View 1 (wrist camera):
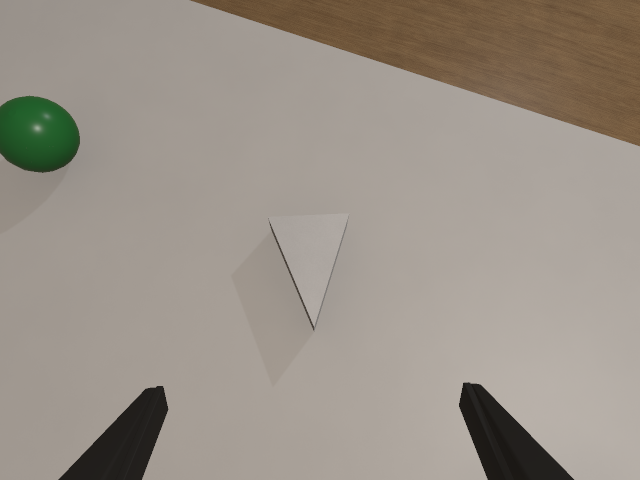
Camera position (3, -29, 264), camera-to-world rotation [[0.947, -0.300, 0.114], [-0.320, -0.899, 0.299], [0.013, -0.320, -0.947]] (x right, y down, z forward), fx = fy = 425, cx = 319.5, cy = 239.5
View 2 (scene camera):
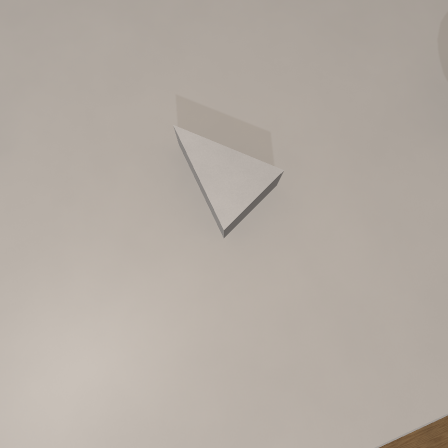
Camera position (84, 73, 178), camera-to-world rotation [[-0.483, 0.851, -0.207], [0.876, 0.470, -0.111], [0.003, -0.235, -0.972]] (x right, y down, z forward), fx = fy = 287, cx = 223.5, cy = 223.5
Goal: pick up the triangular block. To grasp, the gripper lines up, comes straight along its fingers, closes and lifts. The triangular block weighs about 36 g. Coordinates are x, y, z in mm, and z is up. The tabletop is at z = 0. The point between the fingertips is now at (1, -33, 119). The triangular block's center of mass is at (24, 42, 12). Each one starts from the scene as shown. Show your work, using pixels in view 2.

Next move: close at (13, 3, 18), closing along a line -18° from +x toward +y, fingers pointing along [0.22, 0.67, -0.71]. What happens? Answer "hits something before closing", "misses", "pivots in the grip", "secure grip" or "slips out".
Open fingertips: (119, 182) and (234, 89)
Their height above the table: 18 mm
Way in: clear.
The fingers overlap it by 7 mm from their tips.
Width at the pads: 4 mm
Once gripped, the pads press on it about 20° from head-on.
Weight: about 36 g
Center of mass: (226, 181)
The pads can hold that.
Answer: secure grip

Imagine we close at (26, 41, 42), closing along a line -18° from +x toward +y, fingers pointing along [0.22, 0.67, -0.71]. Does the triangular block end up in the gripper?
Open fingertips: (153, 221) and (287, 106)
Their height above the table: 42 mm
Way in: clear.
Between the pads: nothing. They close 20 mm short of it.
Answer: No.

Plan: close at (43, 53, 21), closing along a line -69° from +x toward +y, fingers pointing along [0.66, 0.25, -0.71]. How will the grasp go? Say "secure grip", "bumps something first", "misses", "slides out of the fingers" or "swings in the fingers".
Open fingertips: (146, 199) and (309, 222)
Their height above the table: 21 mm
Way in: clear.
The fingers overlap it by 10 mm from their tips.
They meet a corner or a slope.
That's too steep for friction to hold.
Answer: slides out of the fingers

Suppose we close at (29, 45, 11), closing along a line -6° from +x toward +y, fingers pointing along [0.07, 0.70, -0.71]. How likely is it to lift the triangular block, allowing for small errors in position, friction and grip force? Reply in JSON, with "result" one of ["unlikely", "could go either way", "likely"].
Open fingertips: (180, 252) and (267, 134)
Their height above the table: 11 mm
Way in: clear.
The fingers overlap it by 24 mm from their tips.
Width at the pads: 38 mm
Once gripped, the pads press on it about 20° from head-on.
Weight: about 36 g
Center of mass: (226, 181)
The pads can hold that.
Answer: {"result": "likely"}
